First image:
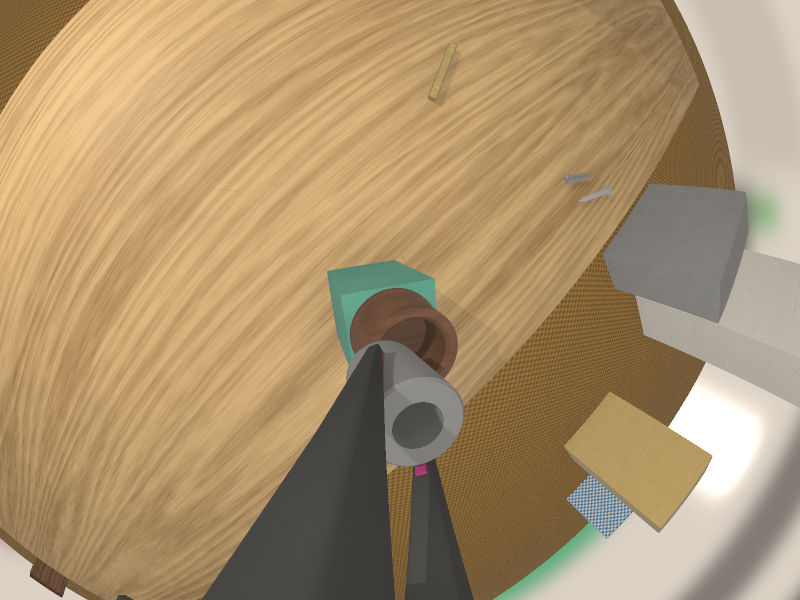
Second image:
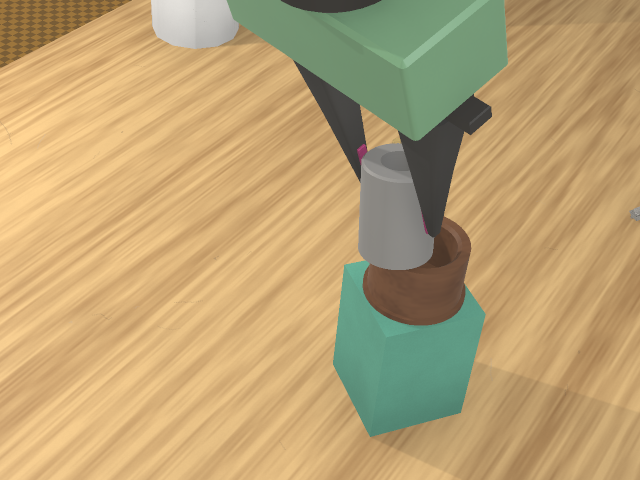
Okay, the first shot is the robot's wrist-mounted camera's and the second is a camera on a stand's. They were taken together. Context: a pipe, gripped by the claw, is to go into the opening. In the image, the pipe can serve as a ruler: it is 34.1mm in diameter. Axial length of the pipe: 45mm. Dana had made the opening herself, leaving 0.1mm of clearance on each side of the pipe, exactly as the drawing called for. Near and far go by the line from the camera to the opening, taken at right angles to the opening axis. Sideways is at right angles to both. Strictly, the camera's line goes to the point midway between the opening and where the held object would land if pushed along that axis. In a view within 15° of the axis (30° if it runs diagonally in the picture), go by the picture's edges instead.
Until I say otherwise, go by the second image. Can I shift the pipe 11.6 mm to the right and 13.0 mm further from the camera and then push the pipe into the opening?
No. Tilt the pipe's back end 5° to the right and 6° nearer to the camera, pivoting on its leading end. Then make that move, and push it straight in.

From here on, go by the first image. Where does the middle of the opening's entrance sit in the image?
[414, 354]

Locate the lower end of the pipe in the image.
[383, 376]

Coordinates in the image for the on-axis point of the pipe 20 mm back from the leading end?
[396, 394]

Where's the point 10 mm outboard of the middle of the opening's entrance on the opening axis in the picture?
[422, 364]

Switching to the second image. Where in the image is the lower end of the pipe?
[395, 248]

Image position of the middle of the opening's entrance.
[422, 241]

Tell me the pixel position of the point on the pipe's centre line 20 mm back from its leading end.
[397, 211]

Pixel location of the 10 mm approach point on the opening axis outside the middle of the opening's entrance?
[425, 224]

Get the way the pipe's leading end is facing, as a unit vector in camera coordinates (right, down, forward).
[-0.01, 0.83, 0.56]

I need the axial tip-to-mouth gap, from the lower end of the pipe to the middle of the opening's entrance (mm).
3.9

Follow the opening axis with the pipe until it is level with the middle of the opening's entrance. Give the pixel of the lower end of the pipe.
[394, 254]

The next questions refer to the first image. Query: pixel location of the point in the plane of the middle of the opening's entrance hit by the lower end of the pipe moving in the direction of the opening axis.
[381, 372]

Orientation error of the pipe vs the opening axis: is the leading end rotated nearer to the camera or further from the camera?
Further

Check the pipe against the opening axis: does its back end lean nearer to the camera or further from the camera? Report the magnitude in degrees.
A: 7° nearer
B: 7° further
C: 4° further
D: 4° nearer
A
